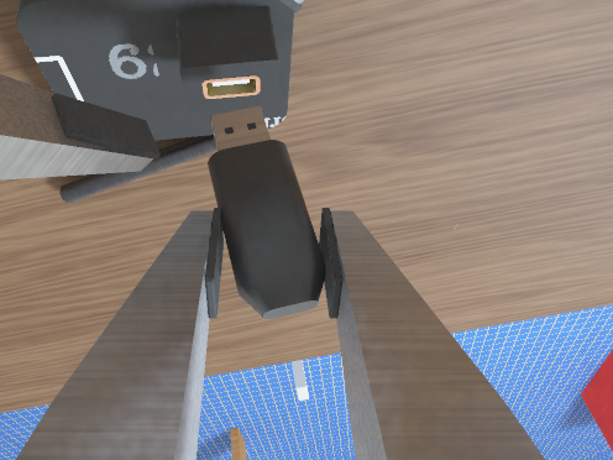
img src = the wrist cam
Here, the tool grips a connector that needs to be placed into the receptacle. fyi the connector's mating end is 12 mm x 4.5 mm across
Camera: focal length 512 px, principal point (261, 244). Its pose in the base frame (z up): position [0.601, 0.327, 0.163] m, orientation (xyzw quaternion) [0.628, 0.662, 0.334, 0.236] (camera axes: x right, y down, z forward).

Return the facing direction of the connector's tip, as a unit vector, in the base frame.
[-0.23, -0.16, -0.96]
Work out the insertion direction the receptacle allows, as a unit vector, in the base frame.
[-0.31, -0.04, -0.95]
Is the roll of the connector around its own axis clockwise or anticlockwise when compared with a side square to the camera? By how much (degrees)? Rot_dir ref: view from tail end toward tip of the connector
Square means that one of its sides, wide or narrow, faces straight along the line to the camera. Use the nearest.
clockwise, 7 degrees
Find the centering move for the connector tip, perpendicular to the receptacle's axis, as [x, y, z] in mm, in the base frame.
[4.5, 0.5, -1.5]
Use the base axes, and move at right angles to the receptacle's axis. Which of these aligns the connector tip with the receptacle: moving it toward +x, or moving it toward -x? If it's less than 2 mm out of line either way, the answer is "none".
+x
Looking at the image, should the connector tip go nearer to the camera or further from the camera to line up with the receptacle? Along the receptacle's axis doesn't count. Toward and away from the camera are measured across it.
further
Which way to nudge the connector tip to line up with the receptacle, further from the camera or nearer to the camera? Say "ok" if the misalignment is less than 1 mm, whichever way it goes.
further
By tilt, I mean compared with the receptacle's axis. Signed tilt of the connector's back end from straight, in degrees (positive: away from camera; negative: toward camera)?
-4°
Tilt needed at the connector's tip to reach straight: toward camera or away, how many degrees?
Toward, 4°
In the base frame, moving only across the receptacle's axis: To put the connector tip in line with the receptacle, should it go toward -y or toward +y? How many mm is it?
+y, 0.5 mm
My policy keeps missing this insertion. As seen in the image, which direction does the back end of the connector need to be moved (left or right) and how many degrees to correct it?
Left, 7 degrees
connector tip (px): (235, 116)
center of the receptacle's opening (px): (231, 87)
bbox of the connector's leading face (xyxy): [210, 105, 260, 127]
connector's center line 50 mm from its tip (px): (290, 309)
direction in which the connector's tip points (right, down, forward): [-0.24, -0.86, 0.45]
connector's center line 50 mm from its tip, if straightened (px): (259, 320)
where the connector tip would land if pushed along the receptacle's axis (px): (230, 74)
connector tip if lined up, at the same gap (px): (236, 128)
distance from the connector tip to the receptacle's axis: 4.8 mm
